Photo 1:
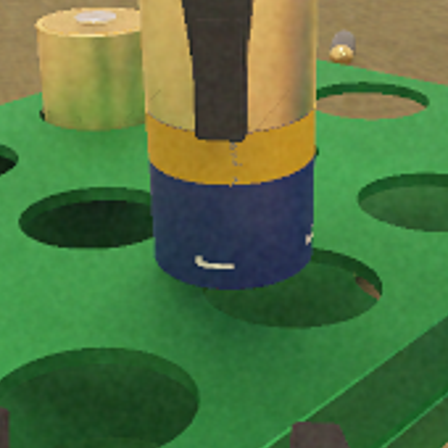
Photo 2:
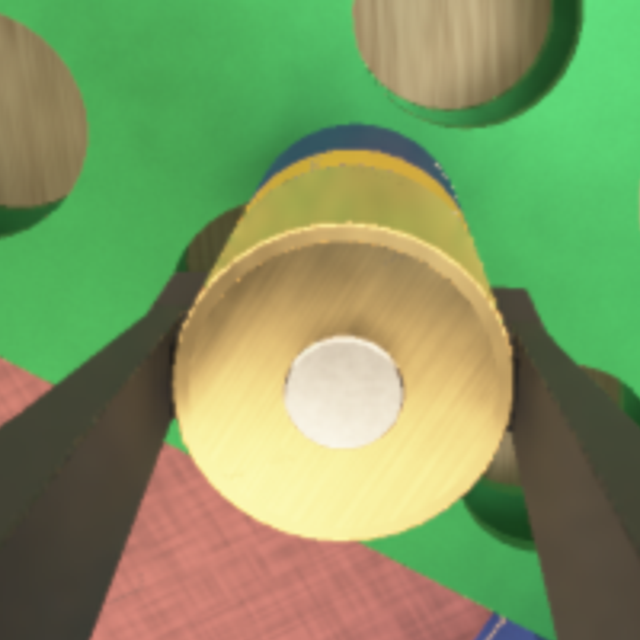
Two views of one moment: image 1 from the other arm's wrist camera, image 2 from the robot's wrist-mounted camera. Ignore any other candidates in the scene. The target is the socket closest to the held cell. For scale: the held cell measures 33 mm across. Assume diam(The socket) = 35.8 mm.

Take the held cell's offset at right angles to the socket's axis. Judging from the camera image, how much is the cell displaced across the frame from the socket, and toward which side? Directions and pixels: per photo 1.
11.9 mm toward the left
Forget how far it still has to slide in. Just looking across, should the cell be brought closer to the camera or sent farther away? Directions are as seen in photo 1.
closer
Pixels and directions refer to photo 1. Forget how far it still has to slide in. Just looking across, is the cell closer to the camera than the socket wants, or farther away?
farther away
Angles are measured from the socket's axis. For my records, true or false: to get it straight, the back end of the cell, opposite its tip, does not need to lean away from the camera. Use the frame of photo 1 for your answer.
False
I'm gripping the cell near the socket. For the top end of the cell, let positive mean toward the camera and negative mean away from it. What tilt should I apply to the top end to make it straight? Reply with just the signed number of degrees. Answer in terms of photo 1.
-3.2
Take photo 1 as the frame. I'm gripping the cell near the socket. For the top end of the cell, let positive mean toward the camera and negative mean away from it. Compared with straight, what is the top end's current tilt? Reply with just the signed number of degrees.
3.2
